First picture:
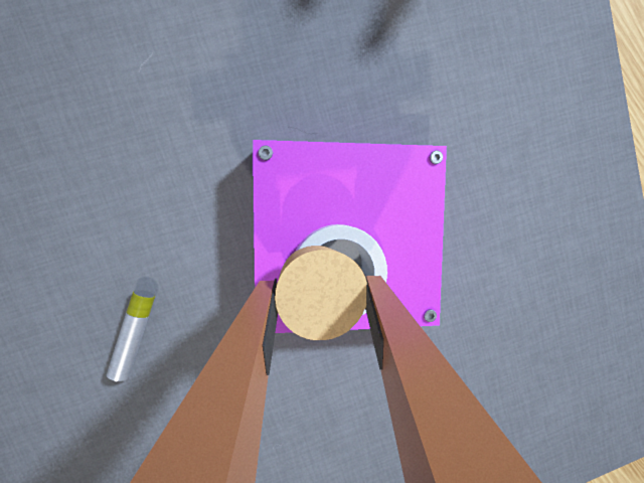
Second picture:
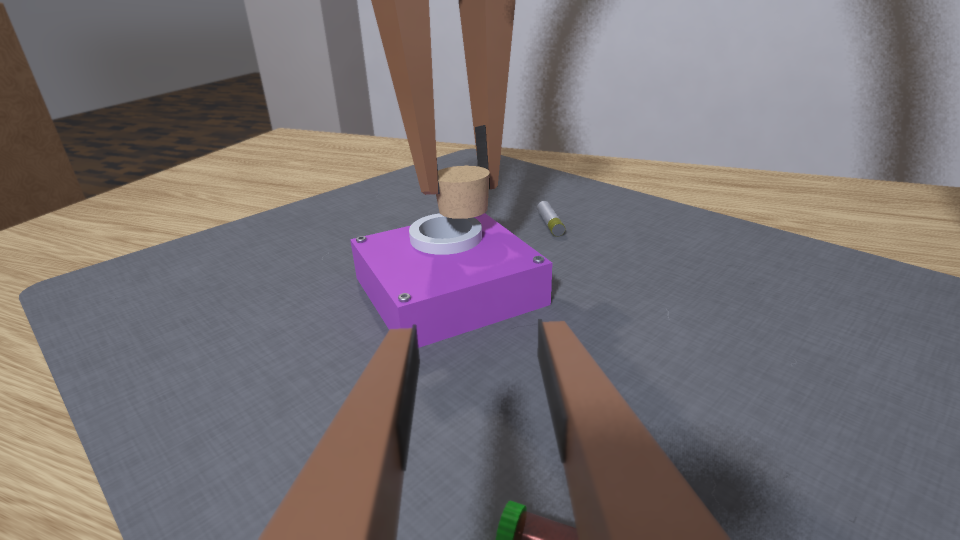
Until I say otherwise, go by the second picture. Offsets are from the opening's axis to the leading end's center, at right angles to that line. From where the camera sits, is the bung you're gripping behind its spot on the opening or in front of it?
Behind
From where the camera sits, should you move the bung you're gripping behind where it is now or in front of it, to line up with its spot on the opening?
In front
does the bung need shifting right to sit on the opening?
no
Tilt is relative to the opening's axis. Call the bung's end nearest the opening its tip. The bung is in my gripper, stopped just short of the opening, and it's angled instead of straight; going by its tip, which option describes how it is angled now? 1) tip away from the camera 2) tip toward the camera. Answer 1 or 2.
2
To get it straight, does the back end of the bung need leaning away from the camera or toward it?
Toward the camera
